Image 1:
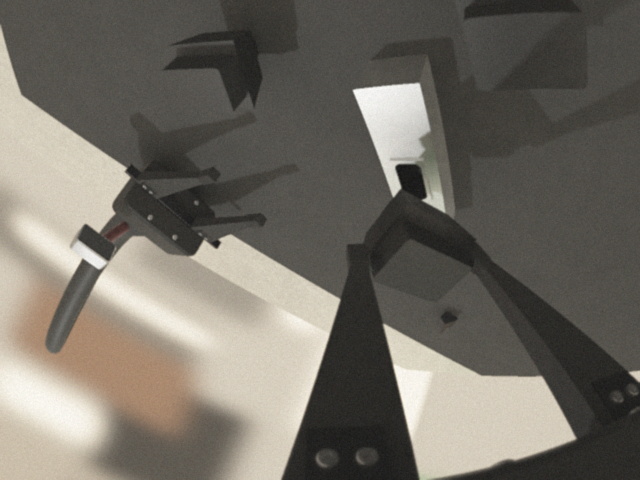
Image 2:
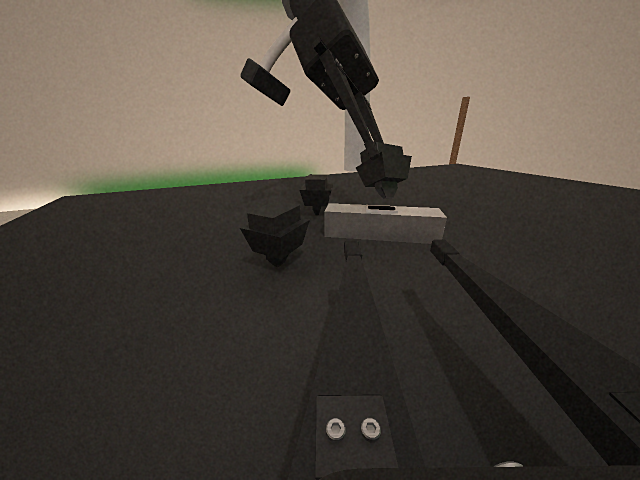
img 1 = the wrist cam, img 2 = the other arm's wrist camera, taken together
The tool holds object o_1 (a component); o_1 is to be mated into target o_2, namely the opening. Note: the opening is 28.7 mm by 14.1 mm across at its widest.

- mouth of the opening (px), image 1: [411, 182]
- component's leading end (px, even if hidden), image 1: [400, 205]
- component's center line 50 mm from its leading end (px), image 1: [422, 269]
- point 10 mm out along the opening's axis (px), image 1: [408, 195]
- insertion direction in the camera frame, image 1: [0.35, -0.83, 0.44]
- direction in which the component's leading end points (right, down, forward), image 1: [-0.01, -0.65, 0.76]
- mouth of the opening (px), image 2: [381, 207]
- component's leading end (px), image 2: [388, 198]
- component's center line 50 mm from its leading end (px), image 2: [381, 152]
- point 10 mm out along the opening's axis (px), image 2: [382, 198]
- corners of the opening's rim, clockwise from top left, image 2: [368, 205], [394, 206], [395, 210], [368, 209]
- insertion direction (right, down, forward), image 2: [0.01, 0.91, 0.42]
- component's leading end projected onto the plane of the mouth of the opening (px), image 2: [386, 209]
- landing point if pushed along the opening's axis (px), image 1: [405, 188]
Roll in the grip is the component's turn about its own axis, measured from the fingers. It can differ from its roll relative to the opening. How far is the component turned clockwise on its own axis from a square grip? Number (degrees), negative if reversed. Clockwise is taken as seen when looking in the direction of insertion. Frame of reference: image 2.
+28
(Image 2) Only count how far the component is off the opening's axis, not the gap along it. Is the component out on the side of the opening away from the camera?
No
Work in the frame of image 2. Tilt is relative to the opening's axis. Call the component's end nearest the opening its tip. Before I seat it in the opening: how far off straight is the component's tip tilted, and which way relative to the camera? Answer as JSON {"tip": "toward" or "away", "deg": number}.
{"tip": "toward", "deg": 27}
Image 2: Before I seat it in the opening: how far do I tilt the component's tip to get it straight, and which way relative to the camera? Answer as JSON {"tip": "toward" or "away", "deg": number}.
{"tip": "away", "deg": 27}
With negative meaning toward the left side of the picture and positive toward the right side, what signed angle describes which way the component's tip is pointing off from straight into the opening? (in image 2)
+14°
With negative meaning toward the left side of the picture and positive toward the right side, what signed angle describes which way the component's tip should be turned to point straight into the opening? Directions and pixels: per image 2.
-14°
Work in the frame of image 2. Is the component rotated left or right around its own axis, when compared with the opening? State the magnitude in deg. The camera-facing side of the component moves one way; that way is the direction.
right, 42°
